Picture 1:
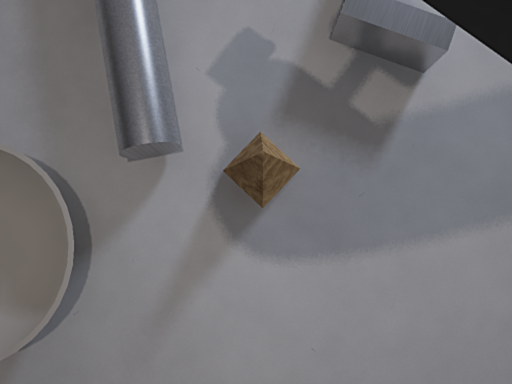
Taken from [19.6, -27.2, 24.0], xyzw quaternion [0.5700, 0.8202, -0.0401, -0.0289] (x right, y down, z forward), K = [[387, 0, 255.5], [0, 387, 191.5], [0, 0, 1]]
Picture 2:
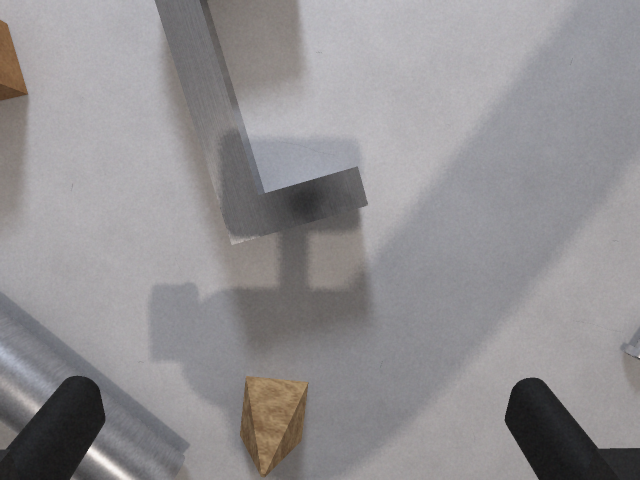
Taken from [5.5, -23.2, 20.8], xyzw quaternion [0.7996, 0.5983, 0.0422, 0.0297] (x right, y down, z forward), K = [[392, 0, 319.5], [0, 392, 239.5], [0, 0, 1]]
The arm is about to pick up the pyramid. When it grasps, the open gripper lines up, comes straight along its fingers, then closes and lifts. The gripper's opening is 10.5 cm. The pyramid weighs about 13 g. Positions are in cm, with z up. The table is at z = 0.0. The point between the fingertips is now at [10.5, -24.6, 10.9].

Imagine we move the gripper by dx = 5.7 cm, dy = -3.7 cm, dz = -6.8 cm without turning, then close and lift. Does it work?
Yes.

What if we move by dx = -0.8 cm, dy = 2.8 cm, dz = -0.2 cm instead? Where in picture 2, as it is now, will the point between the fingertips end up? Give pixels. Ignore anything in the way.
[401, 340]

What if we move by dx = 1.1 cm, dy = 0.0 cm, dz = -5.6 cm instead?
[315, 355]

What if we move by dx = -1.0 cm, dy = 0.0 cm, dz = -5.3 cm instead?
[300, 308]

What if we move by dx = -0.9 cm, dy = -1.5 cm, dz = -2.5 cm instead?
[256, 347]

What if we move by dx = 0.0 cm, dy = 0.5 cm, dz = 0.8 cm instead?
[327, 409]

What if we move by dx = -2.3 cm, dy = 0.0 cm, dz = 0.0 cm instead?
[282, 316]
